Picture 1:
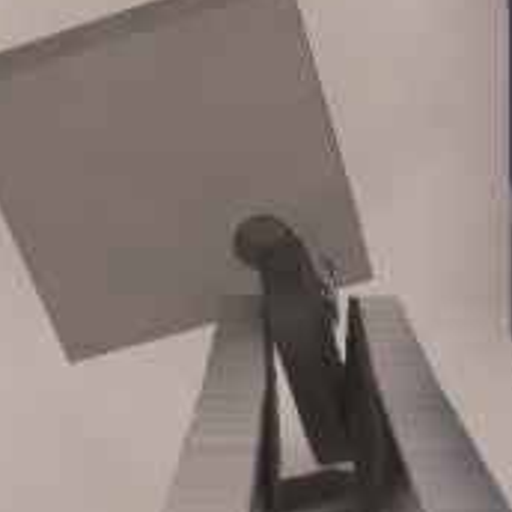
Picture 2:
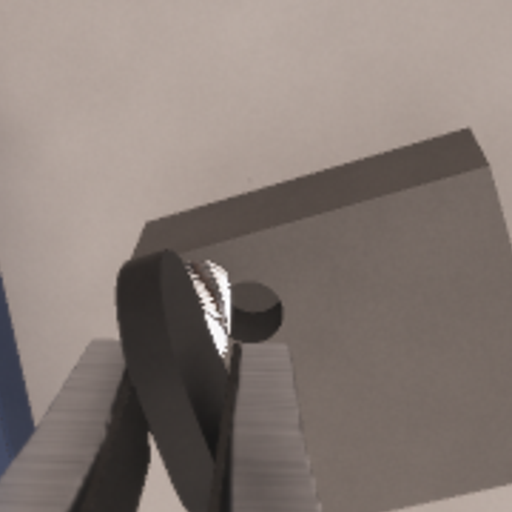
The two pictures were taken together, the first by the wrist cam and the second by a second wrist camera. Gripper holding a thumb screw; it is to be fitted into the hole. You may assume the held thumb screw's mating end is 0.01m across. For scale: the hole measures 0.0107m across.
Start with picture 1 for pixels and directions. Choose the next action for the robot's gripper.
Tilt the thumb screw's rear end 2° away from the camera, pivoting on its tip. Shift the thumb screw 6.9 mm left and 5.9 mm toward the camera. Then guide it straight in.

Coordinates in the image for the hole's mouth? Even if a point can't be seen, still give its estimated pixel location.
(264, 243)

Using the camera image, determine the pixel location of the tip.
(307, 275)

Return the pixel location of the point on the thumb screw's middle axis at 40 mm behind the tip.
(313, 390)

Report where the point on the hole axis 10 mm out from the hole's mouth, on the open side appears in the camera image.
(265, 268)

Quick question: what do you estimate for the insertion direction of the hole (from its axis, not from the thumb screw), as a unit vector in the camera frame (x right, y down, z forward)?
[0.03, -0.49, 0.87]

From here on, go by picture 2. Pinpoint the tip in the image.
(199, 288)

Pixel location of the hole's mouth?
(249, 312)

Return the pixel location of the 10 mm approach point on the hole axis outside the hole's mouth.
(245, 341)

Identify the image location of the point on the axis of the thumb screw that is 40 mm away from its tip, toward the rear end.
(179, 435)

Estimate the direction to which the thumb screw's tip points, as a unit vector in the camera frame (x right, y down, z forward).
[0.07, -0.35, 0.93]

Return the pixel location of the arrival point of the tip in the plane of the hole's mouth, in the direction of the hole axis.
(201, 282)

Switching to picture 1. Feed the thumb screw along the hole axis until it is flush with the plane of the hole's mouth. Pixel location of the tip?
(306, 269)
